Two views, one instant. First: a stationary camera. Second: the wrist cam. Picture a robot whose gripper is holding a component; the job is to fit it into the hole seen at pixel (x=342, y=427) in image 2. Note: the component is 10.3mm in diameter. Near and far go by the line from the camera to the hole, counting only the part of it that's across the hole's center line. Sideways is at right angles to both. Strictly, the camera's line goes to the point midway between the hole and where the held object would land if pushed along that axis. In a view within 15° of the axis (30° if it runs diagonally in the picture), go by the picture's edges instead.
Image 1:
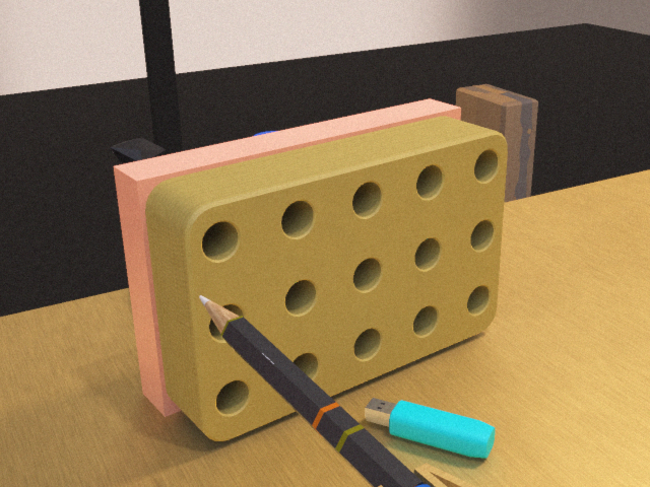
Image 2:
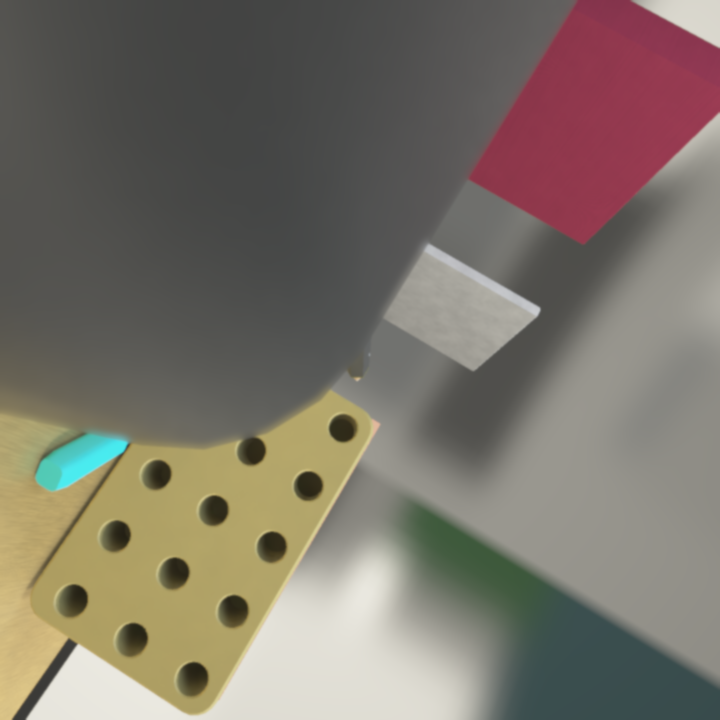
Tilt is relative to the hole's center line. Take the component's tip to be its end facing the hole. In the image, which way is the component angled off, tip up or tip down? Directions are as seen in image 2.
Tip down
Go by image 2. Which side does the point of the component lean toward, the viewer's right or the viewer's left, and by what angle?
The viewer's right, 3°
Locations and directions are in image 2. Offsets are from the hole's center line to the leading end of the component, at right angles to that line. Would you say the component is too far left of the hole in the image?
No
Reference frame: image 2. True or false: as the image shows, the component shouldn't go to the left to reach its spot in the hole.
False
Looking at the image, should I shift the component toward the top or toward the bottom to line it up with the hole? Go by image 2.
Shift it toward the bottom of the image.
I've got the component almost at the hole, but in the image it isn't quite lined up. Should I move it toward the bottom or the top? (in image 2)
bottom
